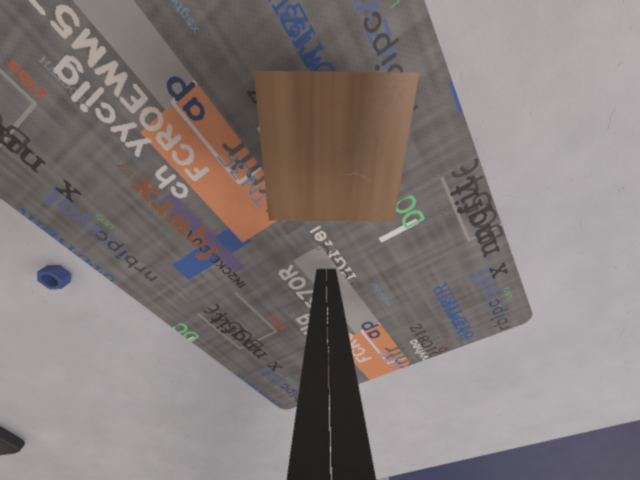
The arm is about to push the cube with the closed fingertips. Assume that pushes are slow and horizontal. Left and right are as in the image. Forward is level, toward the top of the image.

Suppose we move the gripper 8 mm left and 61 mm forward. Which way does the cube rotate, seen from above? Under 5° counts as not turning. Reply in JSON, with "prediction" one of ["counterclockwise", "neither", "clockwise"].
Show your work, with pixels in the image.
The push goes from (326, 273) to (309, 159).
In the image, it goes mostly up.
The center of mass is at (331, 143). Projected to the push's height, it's at (330, 138).
The push's line passes left of the center of mass.
Pushing up, left of the center of mass, turns it clockwise.
Answer: {"prediction": "clockwise"}

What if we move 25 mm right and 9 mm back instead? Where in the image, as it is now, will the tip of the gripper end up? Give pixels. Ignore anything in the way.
(371, 287)
